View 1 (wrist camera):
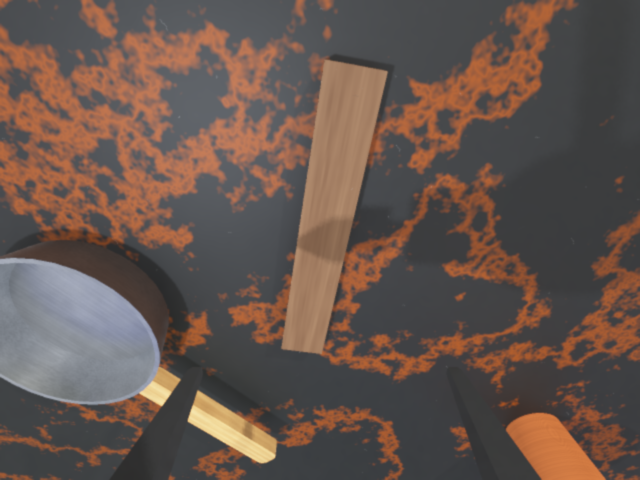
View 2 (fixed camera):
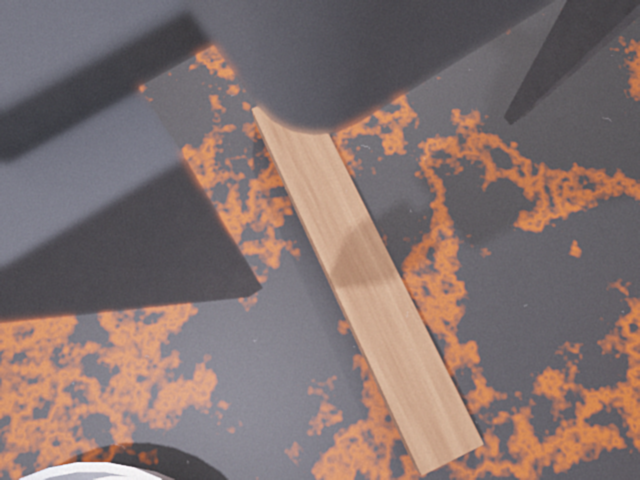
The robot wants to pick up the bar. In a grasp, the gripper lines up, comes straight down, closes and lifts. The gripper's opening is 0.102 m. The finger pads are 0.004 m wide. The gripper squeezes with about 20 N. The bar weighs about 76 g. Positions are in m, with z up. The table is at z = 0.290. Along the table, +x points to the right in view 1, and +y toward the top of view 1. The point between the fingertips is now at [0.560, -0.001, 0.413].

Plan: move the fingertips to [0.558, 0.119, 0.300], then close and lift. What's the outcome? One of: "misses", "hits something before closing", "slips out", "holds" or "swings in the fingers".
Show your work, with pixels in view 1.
Open fingertips: [226, 44] and [416, 42]
Their height above the table: 0.010 m
Way in: clear.
Between the pads: nothing. They close 0.005 m to the side of it.
Answer: misses

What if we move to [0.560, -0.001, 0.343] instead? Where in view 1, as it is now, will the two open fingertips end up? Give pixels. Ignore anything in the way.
[239, 274] and [409, 273]

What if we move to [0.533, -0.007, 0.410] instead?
[143, 373] and [378, 373]

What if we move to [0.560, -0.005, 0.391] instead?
[218, 338] and [430, 338]

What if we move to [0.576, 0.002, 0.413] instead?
[239, 366] and [487, 366]
